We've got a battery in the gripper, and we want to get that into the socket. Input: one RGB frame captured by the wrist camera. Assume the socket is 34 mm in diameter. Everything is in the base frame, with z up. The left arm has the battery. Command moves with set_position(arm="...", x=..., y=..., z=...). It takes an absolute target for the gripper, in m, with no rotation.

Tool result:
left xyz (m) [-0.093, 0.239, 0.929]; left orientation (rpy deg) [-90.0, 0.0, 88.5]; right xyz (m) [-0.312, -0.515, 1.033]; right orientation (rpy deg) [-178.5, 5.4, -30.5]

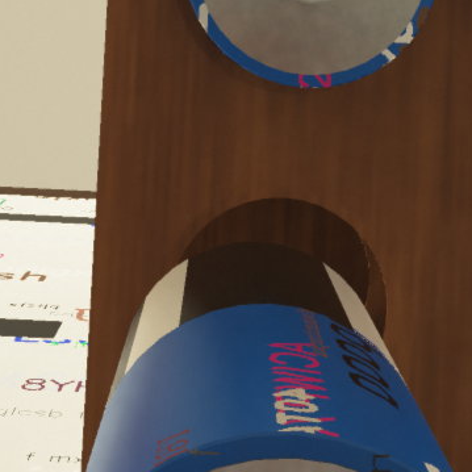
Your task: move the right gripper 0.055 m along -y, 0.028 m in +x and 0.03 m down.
set_position(arm="right", x=-0.284, y=-0.570, z=1.003)
